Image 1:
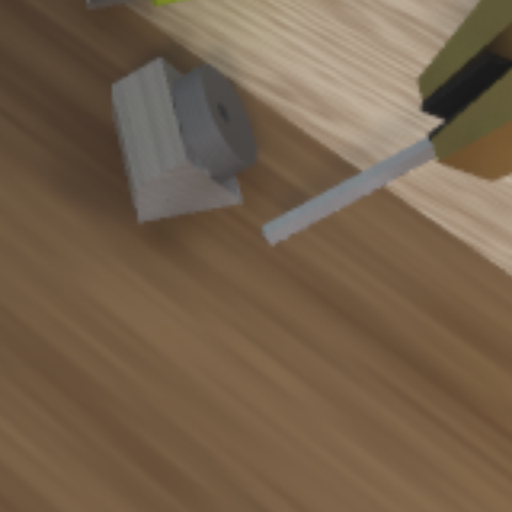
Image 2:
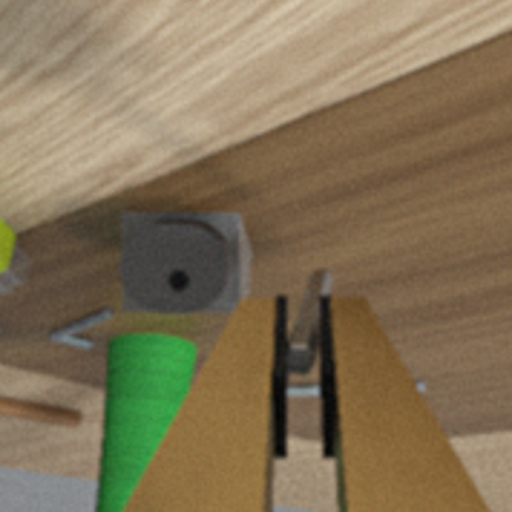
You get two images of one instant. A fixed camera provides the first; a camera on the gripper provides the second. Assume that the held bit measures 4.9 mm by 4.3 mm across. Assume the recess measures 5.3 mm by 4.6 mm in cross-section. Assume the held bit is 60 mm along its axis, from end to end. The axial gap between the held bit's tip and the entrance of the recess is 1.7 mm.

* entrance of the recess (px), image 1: (223, 112)
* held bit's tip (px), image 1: (267, 235)
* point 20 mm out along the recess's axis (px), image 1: (301, 69)
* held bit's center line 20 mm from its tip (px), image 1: (349, 191)
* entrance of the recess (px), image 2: (178, 281)
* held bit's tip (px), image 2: (321, 277)
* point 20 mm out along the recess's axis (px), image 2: (155, 301)
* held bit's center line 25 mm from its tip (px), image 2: (314, 304)
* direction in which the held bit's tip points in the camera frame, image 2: [0.08, 0.01, 1.00]
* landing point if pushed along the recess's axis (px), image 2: (321, 276)
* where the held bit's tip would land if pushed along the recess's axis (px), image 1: (260, 239)
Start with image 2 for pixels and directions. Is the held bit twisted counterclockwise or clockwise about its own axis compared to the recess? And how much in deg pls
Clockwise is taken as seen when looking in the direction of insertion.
Hard to tell from this view: probably between 4 degrees clockwise and 28 degrees counterclockwise. I'd look again from closer, or from another side.
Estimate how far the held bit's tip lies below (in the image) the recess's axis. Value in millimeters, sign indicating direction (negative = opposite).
-1.6
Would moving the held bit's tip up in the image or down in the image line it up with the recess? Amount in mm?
1.6 mm down
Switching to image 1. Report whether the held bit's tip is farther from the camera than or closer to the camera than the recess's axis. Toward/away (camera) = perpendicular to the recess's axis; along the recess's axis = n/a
closer
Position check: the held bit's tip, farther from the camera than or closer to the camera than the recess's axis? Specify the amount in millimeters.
18.1 mm closer
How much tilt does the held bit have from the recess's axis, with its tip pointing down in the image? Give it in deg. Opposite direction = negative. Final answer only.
0
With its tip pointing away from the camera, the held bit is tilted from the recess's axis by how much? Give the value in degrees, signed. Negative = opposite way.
0
